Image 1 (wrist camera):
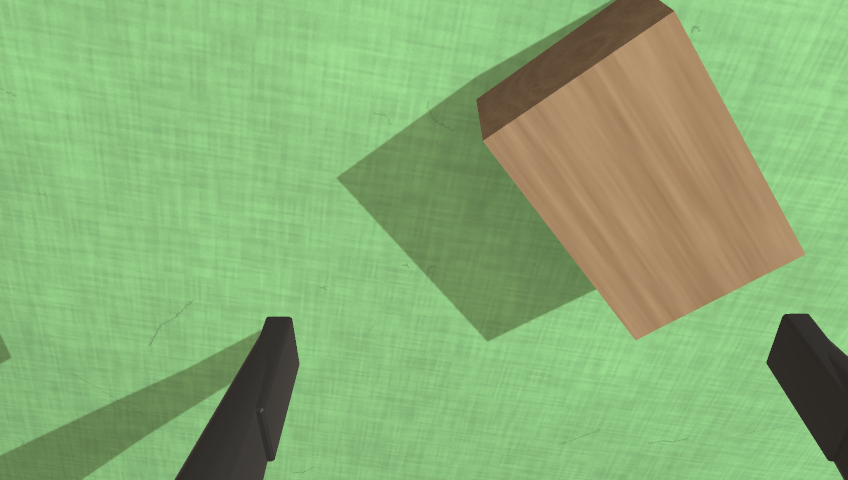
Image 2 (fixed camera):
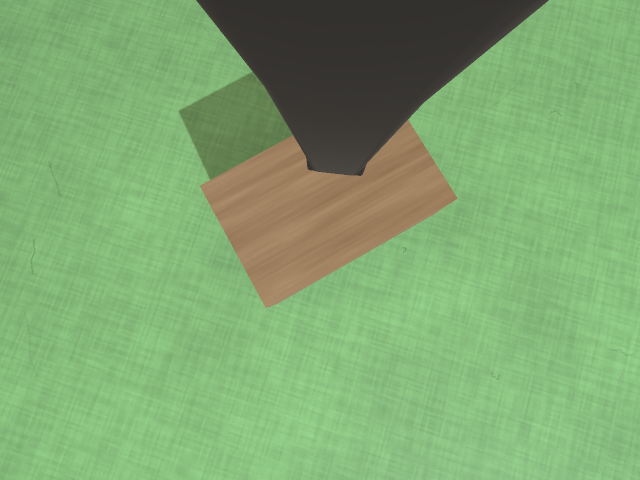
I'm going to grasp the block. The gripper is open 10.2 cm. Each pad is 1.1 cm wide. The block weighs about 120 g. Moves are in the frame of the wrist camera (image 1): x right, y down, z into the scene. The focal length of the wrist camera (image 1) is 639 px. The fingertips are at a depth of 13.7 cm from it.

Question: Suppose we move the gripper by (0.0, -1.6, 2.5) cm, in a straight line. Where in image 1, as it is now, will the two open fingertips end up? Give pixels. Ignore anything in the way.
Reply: (317, 263) and (720, 261)

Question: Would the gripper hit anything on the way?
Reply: No

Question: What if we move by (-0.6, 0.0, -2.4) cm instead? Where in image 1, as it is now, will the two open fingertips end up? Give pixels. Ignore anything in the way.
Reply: (238, 361) and (813, 359)

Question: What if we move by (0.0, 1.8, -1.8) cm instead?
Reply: (277, 448) and (824, 448)

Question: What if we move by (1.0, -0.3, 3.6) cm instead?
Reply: (360, 309) and (738, 307)
